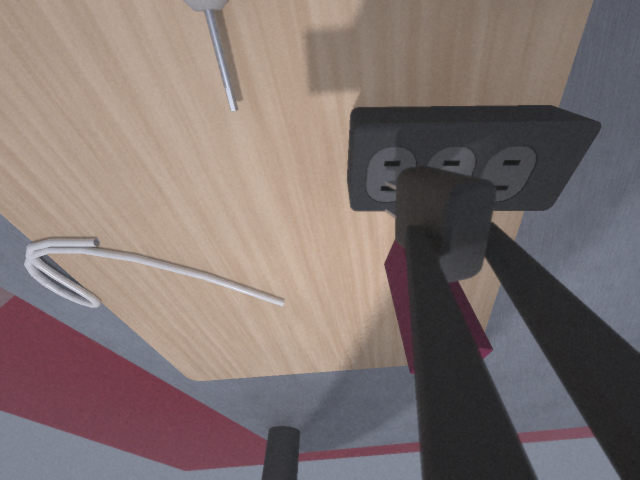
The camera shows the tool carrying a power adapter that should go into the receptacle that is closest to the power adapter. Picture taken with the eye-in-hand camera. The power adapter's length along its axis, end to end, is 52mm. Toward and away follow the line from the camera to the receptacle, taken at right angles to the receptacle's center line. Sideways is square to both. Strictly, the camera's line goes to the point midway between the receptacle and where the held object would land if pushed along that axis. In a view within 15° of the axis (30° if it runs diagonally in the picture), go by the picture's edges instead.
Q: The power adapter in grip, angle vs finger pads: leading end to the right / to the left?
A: Left
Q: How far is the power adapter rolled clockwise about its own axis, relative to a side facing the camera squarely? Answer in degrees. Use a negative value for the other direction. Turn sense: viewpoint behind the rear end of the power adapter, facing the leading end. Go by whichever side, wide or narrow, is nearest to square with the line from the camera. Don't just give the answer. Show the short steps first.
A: Across its leading end, its midline runs from [391, 210] to [391, 180]
Square to the camera, that would run from [383, 209] to [399, 181]
So it's rolled about 32° anticlockwise
So: -32
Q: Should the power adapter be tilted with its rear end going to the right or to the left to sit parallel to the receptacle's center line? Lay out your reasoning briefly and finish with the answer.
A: Leading end at [391, 196]
50 mm back along its center line: [466, 234]
If it were straight, that would be at [420, 273]
The difference has a component of 56.0 px to the right
At about 3.55 px/mm, that's 56.0 / 3.55 = 15.8 mm
Its rear end leans asin(15.8 / 50) = 18° that way, so its leading end points to the left
So: Left
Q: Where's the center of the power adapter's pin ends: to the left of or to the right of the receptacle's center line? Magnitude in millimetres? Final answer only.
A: Left, 2.7 mm
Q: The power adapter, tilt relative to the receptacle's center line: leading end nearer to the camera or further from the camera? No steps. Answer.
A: Further
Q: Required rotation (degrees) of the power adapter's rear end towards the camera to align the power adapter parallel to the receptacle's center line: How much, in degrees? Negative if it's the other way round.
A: -8
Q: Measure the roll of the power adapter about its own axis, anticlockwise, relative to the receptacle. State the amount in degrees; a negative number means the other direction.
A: +3
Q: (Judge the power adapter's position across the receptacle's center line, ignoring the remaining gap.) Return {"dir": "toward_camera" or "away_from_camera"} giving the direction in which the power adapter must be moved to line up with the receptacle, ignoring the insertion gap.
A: {"dir": "toward_camera"}
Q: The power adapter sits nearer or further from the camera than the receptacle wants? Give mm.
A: Further, 4.2 mm.
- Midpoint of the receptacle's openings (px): [390, 176]
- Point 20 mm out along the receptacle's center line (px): [398, 196]
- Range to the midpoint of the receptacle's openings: 13.6 cm
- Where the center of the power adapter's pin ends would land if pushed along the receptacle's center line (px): [387, 185]
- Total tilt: 20°
